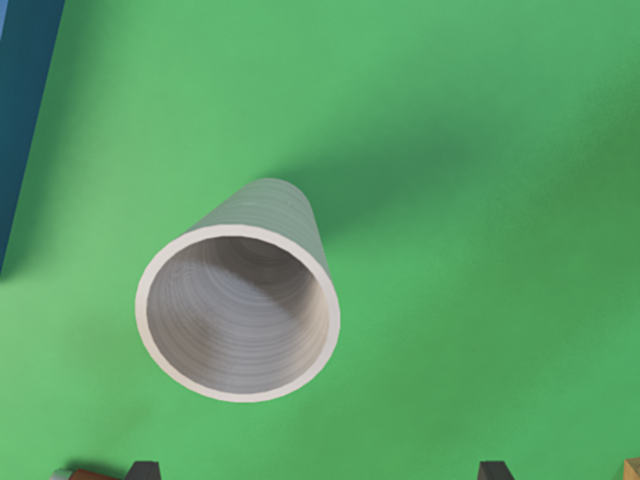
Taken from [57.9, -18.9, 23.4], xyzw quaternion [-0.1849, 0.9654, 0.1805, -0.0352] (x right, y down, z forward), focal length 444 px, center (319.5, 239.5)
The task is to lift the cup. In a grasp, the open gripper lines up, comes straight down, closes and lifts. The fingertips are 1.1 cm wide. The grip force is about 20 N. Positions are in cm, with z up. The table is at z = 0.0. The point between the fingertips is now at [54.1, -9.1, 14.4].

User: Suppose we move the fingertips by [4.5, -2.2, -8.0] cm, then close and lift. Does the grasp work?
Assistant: Yes
